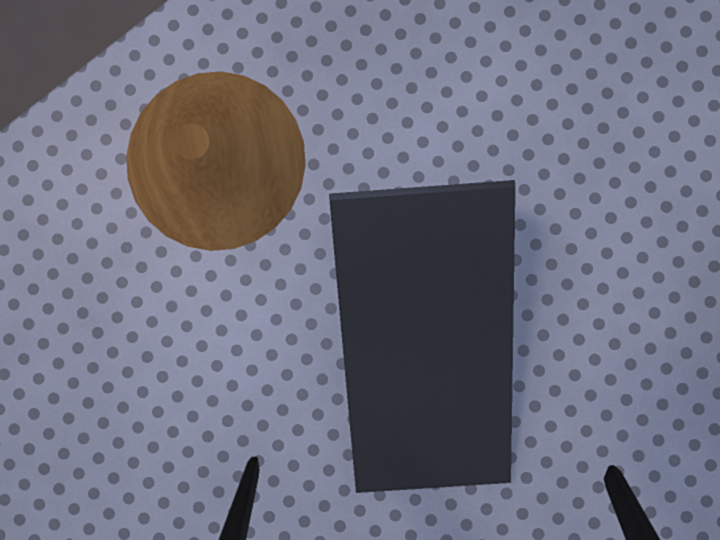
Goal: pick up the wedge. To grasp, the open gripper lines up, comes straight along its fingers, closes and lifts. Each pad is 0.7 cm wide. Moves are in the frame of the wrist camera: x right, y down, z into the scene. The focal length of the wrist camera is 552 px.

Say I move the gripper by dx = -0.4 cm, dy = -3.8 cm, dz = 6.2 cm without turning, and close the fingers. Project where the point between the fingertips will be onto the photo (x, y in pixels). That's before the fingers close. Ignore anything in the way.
[396, 291]

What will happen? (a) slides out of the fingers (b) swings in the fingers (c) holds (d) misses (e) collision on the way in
c
